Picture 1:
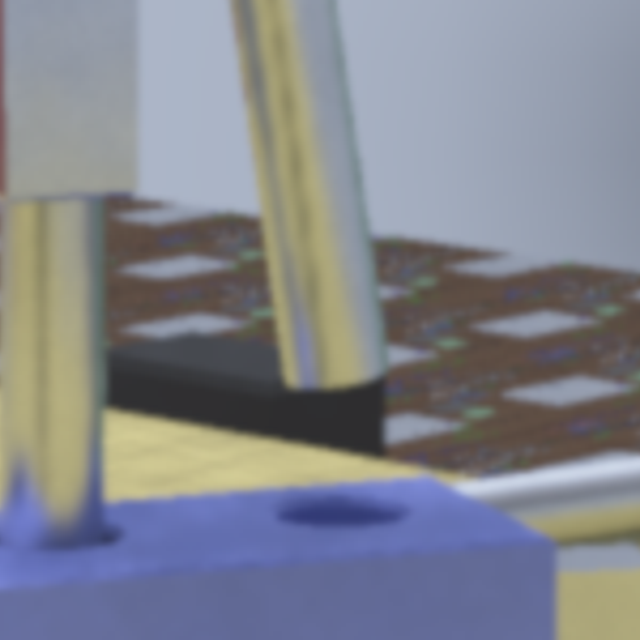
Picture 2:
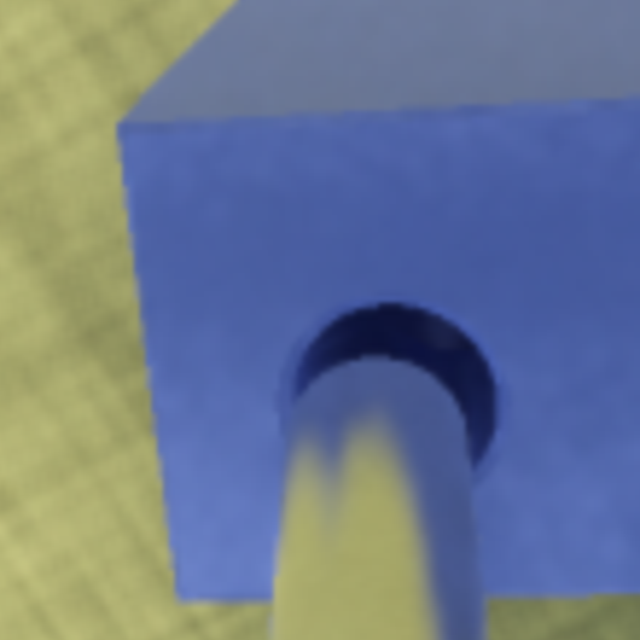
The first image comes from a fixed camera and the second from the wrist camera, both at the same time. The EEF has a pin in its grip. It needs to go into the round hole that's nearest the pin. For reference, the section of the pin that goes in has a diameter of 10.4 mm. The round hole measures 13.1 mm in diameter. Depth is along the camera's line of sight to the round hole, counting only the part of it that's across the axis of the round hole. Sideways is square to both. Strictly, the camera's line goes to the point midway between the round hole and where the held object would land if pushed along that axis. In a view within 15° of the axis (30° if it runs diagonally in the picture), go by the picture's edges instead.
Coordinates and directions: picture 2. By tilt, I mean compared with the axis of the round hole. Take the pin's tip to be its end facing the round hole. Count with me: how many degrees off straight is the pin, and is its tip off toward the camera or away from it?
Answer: 3.6 degrees, away from the camera.
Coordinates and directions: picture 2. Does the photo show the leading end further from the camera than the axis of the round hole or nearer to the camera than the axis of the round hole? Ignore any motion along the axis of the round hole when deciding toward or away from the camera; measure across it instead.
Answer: Nearer
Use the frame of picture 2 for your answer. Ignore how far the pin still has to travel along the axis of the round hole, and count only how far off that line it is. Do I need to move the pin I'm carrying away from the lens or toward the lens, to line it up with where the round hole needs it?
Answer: I need to move it away from the lens.
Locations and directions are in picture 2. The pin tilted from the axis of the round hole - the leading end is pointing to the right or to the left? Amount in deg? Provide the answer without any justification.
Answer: Left, 7.9 deg
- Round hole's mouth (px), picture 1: (338,511)
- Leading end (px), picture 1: (337,374)
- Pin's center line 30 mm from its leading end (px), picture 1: (294,80)
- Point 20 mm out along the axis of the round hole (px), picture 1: (339,314)
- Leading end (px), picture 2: (376,445)
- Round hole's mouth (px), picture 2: (393,408)
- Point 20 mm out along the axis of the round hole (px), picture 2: (343,529)
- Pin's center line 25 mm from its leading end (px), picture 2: (379,624)
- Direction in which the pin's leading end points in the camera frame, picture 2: [-0.01, -0.44, 0.90]
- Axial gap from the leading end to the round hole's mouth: 14.6 mm
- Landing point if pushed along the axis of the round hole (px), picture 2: (410,363)
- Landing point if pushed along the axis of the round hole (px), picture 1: (337,518)
